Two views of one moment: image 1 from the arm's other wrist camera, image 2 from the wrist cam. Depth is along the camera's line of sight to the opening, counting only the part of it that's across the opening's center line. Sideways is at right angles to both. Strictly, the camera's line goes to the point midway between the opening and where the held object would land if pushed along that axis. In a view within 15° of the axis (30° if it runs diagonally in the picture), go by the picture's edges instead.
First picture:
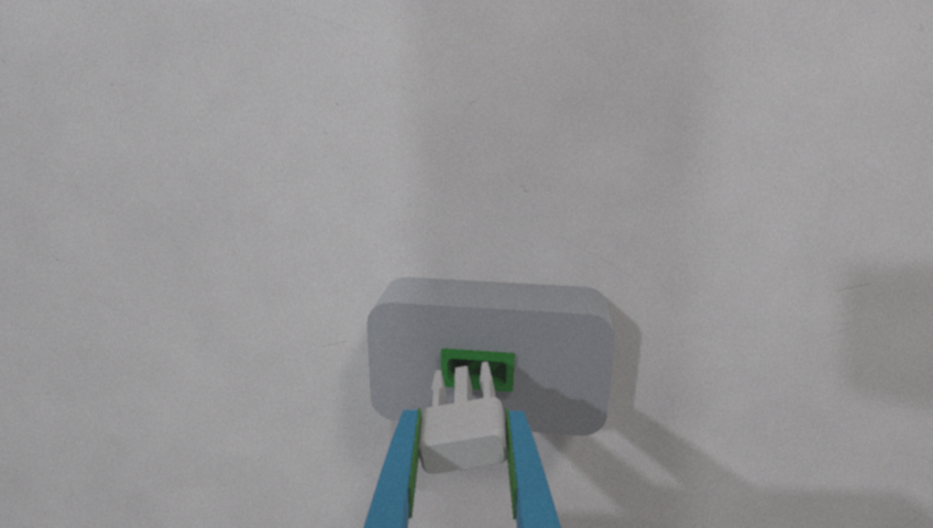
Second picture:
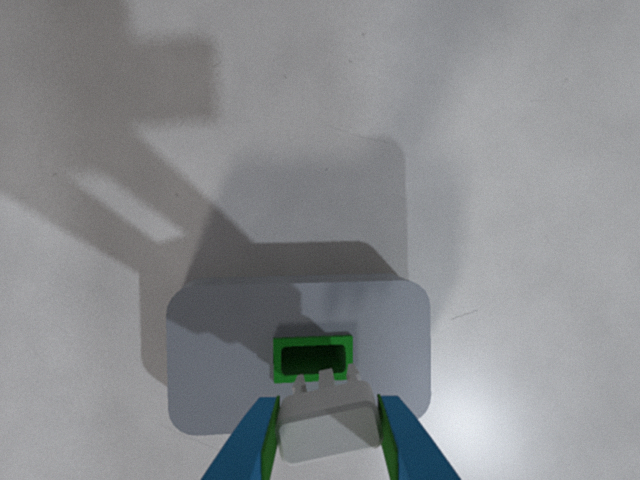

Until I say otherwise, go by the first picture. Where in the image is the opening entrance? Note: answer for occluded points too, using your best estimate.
[476, 372]

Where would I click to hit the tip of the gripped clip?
[463, 376]

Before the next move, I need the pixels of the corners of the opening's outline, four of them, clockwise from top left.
[447, 358], [507, 362], [506, 385], [447, 381]

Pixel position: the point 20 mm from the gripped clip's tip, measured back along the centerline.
[463, 413]

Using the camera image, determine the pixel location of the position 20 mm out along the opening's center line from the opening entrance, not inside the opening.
[469, 405]

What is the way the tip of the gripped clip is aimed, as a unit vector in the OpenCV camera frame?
[0.00, -0.34, 0.94]

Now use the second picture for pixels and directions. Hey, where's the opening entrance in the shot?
[313, 359]

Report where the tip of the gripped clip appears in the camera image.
[328, 382]

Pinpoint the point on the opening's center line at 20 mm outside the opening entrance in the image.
[321, 379]

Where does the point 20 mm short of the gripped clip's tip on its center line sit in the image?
[328, 406]

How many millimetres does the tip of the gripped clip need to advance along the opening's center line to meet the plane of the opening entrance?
10 mm

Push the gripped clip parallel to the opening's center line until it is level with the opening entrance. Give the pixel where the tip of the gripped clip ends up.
[323, 372]

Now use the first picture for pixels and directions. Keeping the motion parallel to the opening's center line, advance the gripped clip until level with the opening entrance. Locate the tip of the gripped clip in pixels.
[467, 360]

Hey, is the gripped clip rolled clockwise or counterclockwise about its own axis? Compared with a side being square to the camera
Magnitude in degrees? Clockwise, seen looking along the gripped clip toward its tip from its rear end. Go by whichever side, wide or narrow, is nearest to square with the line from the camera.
12° counterclockwise

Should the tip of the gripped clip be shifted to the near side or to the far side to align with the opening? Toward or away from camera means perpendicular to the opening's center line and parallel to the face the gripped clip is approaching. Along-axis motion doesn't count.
Far side

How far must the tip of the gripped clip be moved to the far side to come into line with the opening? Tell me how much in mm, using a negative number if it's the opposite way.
3

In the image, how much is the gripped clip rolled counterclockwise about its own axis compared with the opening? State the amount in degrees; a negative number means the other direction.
12

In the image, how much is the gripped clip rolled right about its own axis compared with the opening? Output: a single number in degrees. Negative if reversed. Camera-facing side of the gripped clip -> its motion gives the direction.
-12

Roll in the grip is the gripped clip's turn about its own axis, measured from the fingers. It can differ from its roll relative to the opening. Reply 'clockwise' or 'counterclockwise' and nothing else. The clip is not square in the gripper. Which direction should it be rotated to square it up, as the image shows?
clockwise

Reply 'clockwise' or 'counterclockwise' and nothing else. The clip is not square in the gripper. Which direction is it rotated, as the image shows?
counterclockwise

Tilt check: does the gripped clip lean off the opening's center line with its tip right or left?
Left

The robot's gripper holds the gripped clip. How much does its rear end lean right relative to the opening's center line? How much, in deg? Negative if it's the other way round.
7

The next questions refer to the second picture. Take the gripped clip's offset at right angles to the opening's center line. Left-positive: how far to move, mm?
1 mm

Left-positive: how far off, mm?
-1 mm

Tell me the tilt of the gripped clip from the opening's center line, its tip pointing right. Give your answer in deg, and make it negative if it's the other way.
7

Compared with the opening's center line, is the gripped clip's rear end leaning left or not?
Yes

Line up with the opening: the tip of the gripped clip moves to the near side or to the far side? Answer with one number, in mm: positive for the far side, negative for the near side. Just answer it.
-5
